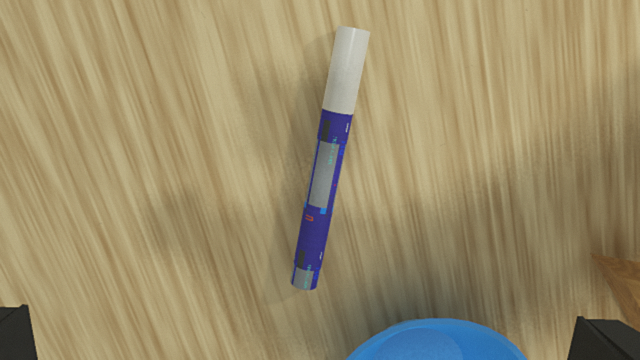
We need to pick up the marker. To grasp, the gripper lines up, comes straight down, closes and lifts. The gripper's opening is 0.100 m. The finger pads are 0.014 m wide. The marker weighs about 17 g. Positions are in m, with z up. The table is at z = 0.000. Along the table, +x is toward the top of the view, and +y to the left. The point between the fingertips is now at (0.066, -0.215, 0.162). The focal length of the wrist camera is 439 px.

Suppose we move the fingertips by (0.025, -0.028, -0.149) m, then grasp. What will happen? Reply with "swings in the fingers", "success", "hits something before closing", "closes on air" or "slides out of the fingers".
slides out of the fingers

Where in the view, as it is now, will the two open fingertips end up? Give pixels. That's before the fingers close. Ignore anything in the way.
(265, 102) and (465, 108)
